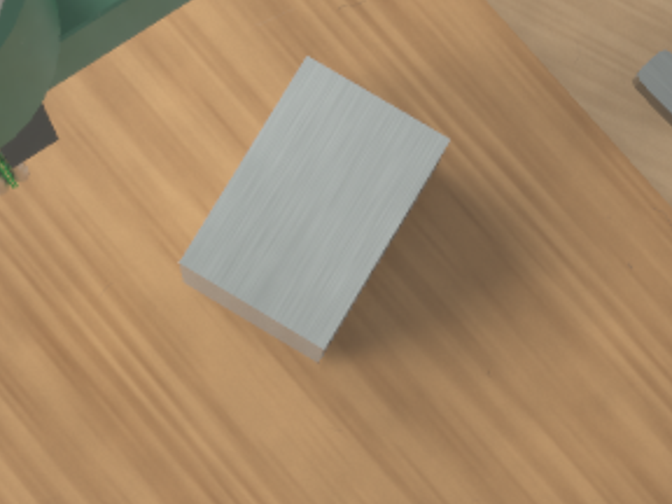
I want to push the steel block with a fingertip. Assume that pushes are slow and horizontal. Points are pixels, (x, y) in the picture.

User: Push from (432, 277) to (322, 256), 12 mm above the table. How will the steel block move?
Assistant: It slides, and turns clockwise by about 20° (seen from above).
